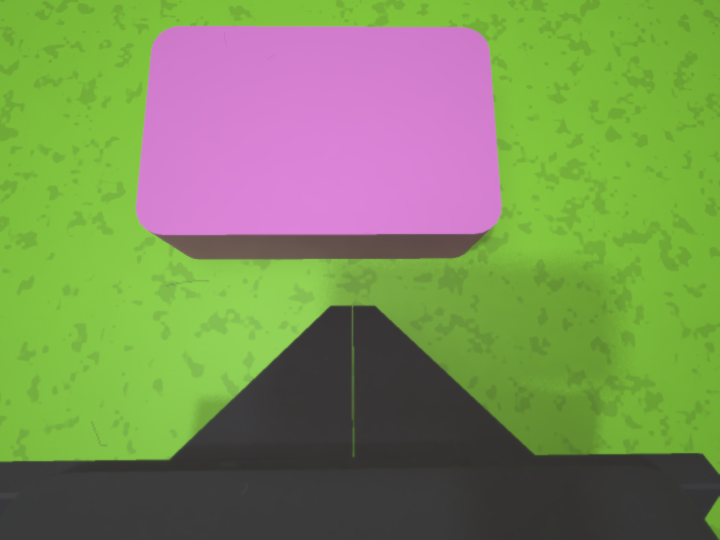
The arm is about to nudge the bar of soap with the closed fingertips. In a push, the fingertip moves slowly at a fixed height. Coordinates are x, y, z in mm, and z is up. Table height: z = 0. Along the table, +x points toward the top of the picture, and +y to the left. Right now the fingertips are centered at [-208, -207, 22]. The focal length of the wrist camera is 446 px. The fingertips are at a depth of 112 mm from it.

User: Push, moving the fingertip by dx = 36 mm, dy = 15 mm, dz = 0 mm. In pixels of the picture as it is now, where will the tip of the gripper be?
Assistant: [295, 189]

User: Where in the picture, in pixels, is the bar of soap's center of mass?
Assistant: [324, 149]

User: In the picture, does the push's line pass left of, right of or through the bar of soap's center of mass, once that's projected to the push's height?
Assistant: Left of it

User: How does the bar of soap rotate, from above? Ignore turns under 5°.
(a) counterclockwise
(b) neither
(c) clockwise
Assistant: c

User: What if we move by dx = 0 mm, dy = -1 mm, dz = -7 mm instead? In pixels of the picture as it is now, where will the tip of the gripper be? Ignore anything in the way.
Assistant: [357, 325]
